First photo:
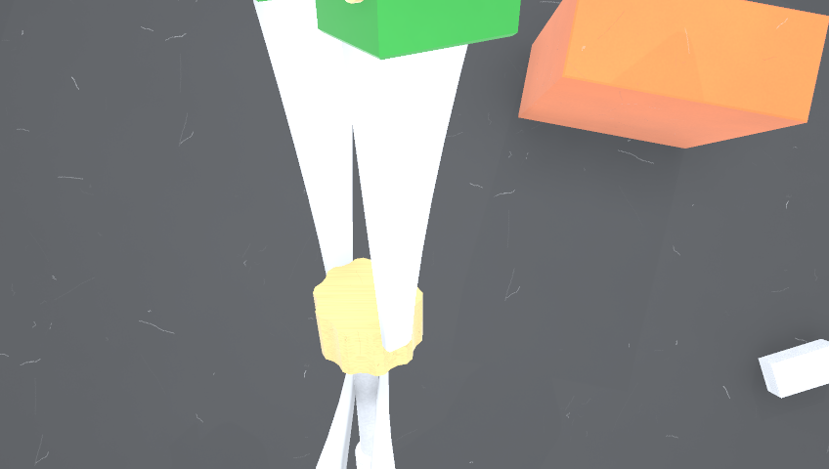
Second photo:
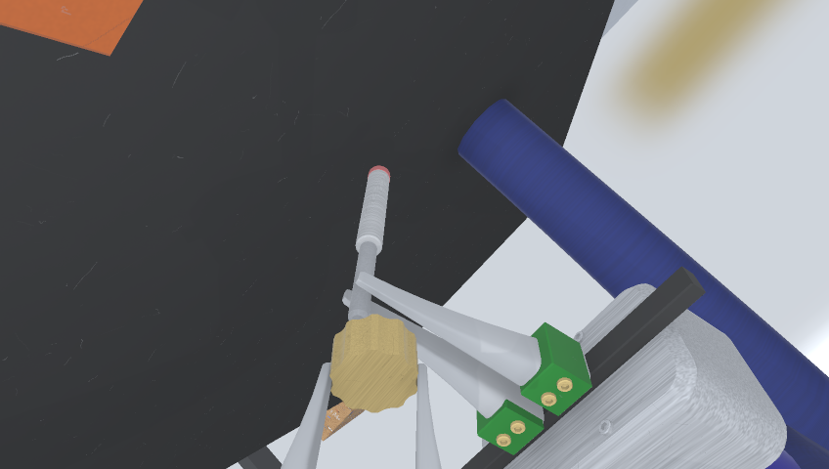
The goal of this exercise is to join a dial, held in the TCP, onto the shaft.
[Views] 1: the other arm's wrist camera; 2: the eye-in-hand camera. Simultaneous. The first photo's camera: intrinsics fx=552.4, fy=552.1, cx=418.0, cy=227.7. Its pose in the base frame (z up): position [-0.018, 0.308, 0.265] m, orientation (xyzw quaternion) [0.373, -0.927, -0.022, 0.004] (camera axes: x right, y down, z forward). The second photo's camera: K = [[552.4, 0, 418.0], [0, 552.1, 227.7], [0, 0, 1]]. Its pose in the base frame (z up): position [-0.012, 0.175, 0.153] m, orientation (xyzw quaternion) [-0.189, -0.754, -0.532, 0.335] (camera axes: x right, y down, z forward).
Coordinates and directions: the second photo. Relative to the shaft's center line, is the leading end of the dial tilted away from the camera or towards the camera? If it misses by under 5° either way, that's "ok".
ok
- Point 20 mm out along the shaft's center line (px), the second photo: [351, 366]
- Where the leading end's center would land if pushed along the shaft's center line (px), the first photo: [373, 366]
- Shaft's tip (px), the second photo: [357, 320]
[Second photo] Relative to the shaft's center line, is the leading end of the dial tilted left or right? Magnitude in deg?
Left, 3°
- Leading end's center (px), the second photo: [375, 346]
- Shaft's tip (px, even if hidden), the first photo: [364, 349]
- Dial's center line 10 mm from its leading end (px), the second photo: [374, 371]
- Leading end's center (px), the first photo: [371, 334]
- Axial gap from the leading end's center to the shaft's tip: 10.9 mm
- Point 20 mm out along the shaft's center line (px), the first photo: [359, 290]
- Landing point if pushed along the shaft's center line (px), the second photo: [377, 321]
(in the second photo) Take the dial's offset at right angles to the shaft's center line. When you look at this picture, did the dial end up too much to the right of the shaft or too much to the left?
right
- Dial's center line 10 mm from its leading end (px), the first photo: [368, 305]
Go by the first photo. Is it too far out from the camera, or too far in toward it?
Too far in toward the camera, 5.8 mm.
